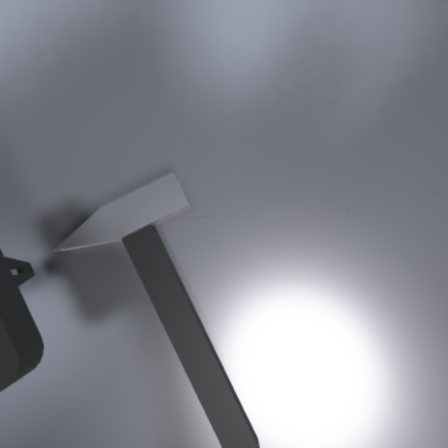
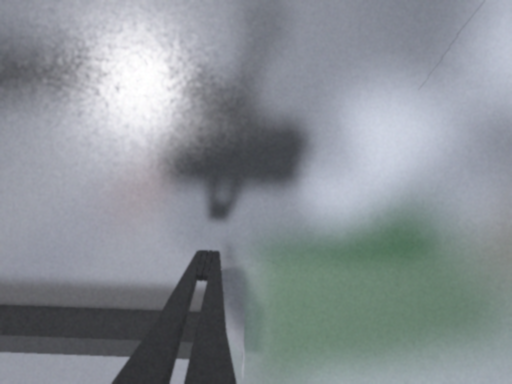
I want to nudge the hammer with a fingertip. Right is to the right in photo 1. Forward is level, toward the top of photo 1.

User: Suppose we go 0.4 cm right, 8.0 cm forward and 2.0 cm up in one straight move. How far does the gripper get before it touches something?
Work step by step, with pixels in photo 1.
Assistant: Path of the gripper's tip: [30, 269] to [24, 161]
Height above the table: 1.3 cm to 3.4 cm
Nothing is in the way.
Answer: All the way
